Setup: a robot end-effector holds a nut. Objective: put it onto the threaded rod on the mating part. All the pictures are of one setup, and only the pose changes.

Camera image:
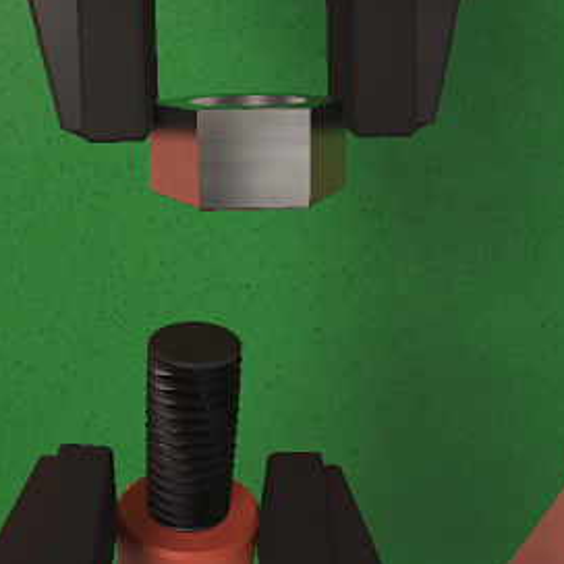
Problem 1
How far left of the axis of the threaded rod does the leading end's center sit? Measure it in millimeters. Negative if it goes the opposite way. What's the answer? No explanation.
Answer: -4.6
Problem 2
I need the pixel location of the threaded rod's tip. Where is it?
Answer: [194, 341]
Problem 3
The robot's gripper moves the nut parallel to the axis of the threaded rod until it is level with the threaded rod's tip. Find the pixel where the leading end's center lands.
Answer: [240, 342]
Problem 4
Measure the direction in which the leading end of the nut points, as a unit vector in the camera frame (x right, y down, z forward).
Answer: [0.03, 0.98, 0.17]
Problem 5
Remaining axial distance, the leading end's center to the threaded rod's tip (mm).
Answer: 16.1 mm

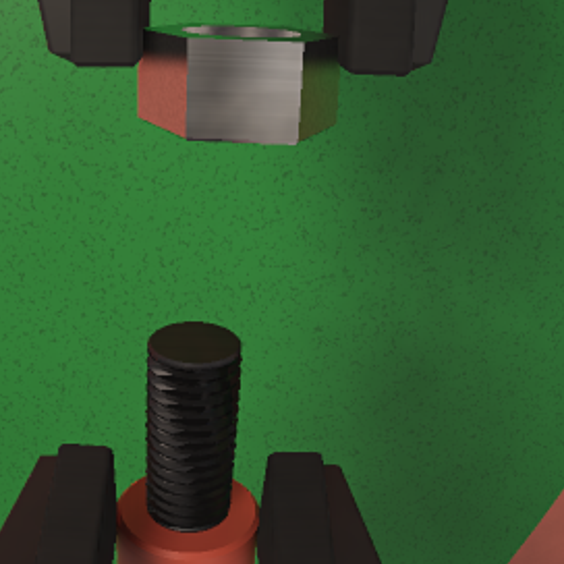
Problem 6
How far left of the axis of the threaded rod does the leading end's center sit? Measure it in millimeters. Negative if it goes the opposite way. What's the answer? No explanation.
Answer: -3.3
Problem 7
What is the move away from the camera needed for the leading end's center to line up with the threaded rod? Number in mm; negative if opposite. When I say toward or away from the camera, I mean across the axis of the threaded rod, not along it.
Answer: -0.4
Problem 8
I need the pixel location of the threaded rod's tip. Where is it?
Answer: [194, 341]
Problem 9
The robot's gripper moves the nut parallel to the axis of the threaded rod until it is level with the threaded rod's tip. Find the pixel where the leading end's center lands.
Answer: [227, 340]
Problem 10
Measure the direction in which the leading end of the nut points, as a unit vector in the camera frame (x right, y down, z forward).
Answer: [-0.02, 0.97, 0.26]
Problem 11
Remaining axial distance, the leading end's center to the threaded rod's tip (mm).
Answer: 22.5 mm

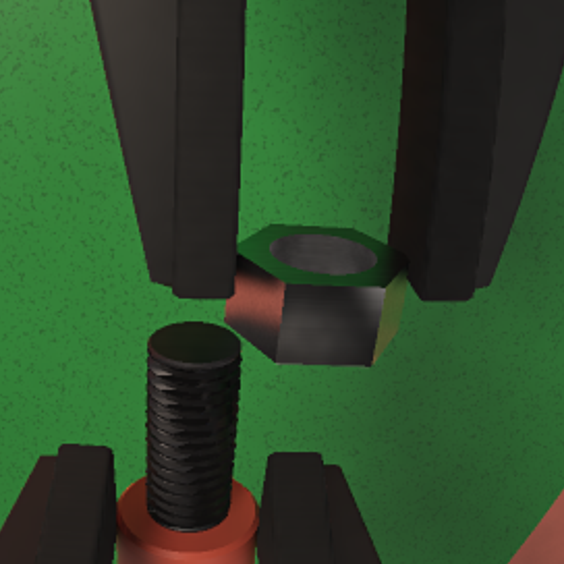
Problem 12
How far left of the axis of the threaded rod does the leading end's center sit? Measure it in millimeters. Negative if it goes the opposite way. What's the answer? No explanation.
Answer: -12.0
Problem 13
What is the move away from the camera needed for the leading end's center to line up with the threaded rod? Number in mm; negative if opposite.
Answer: -2.5
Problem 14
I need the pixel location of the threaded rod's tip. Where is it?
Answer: [194, 341]
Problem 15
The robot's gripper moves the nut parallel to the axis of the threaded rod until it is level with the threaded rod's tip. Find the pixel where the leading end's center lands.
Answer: [311, 337]
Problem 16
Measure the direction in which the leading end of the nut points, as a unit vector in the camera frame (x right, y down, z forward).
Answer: [-0.05, 0.97, 0.25]
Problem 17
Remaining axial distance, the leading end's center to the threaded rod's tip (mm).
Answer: 1.0 mm

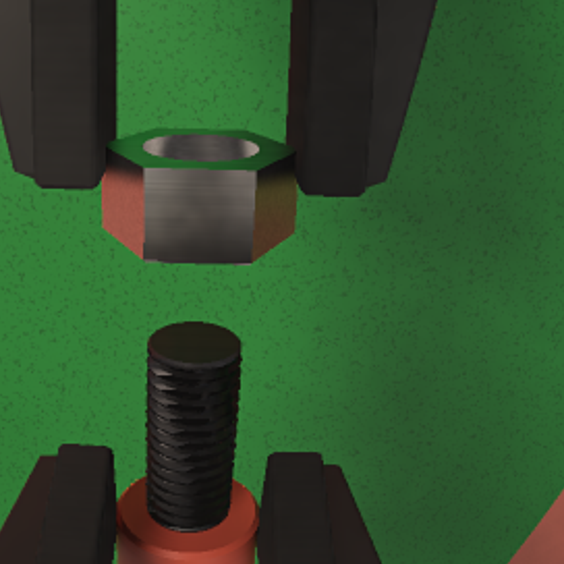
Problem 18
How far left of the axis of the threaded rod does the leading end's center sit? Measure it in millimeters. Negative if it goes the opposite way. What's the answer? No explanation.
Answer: 0.0
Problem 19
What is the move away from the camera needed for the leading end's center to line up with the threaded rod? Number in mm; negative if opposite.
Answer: 0.0
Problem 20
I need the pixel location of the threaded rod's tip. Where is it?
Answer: [194, 341]
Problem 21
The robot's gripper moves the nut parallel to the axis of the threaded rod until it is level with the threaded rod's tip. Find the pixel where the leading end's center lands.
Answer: [194, 341]
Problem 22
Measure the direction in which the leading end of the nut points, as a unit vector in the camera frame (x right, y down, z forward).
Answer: [-0.01, 0.97, 0.25]
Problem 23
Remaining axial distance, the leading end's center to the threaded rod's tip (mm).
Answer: 11.7 mm

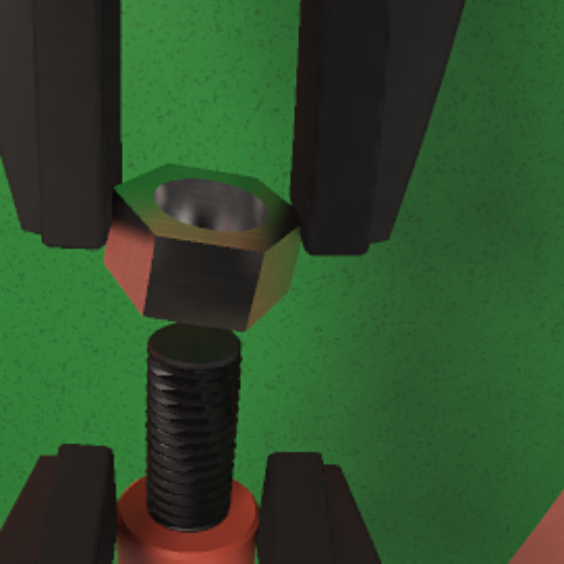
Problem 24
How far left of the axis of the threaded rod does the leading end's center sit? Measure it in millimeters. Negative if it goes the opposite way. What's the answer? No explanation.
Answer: 0.1
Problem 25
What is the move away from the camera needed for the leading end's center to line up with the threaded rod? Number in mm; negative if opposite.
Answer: -0.1
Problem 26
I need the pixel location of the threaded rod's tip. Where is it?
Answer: [194, 341]
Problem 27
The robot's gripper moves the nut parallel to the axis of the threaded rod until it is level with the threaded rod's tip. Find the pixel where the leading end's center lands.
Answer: [194, 340]
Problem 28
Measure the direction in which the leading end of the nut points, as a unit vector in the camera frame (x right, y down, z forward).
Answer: [-0.14, 0.91, 0.38]
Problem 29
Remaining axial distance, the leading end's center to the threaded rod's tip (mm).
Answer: 6.7 mm
